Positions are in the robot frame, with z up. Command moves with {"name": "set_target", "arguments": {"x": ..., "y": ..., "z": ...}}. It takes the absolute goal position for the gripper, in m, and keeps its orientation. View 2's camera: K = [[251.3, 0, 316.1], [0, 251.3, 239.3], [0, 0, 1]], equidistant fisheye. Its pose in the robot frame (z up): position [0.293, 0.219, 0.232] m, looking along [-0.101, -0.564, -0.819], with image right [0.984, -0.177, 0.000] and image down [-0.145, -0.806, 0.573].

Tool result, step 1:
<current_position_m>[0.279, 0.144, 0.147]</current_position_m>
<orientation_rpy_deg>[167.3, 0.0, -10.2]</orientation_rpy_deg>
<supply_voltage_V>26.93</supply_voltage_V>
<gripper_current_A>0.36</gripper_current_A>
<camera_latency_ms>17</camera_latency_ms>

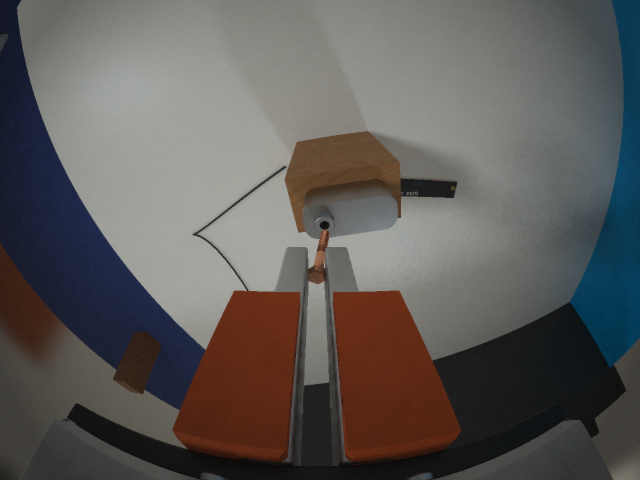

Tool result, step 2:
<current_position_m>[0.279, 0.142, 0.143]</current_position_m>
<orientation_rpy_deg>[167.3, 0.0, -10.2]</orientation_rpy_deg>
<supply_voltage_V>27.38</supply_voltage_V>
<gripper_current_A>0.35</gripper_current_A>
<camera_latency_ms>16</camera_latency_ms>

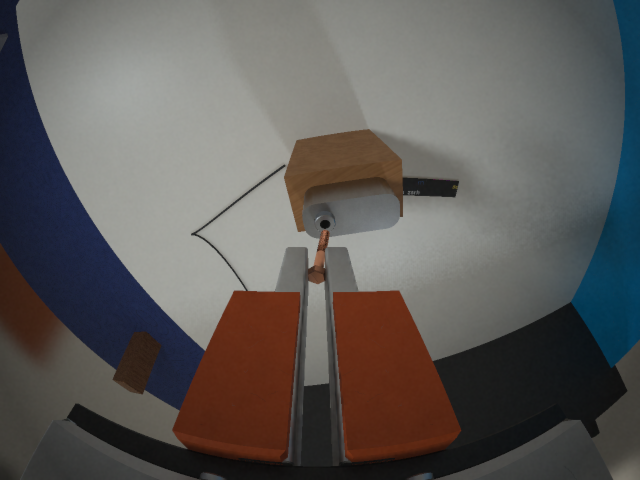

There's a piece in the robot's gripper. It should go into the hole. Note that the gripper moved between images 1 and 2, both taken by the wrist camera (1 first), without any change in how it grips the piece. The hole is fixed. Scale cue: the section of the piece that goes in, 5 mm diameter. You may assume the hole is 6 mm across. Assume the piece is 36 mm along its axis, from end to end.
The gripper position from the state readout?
[0.279, 0.142, 0.143]
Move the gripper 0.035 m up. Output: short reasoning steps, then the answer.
Now at [0.279, 0.142, 0.143]
Move by [0.000, 0.000, 0.035]
x: 0.279 + 0.000 = 0.279
y: 0.142 + 0.000 = 0.142
z: 0.143 + 0.035 = 0.178
So: {"name": "set_target", "arguments": {"x": 0.279, "y": 0.142, "z": 0.178}}
